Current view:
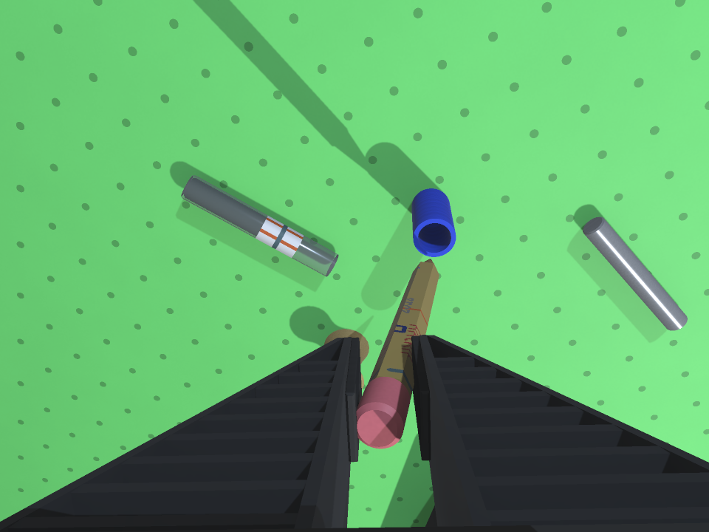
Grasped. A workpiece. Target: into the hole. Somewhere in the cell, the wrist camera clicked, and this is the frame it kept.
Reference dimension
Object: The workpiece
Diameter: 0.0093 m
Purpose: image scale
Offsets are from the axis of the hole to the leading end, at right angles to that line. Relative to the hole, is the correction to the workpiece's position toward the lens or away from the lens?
Toward the lens

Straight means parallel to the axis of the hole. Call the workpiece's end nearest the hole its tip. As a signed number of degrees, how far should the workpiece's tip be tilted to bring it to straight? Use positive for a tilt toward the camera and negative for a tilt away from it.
+15°

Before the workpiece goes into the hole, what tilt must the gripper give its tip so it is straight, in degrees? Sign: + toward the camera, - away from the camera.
+15°

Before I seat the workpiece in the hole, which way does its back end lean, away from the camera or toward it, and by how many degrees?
Toward the camera, by 15 degrees.

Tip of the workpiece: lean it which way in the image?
Left

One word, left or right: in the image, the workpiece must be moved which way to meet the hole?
right

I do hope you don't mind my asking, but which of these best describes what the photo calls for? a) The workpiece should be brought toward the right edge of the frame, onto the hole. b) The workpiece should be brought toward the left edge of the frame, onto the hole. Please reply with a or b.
a

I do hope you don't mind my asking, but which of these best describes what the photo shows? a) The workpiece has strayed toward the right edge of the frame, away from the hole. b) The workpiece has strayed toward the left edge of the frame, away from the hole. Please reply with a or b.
b
